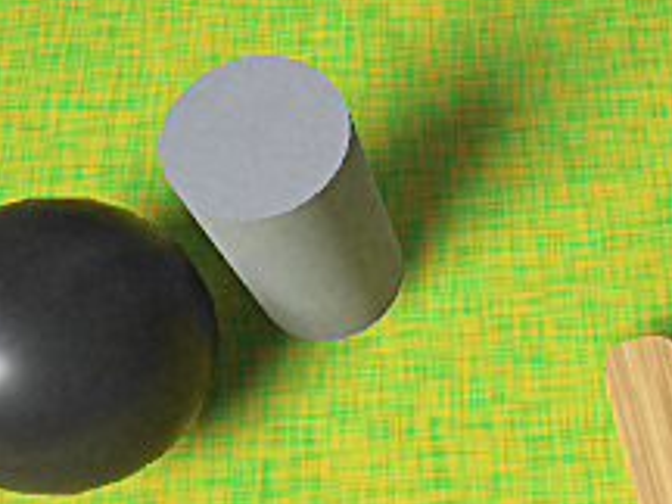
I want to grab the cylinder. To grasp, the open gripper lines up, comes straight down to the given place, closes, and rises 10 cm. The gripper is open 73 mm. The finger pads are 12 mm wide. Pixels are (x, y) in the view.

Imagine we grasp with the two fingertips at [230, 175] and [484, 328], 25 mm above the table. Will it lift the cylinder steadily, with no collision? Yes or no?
Yes
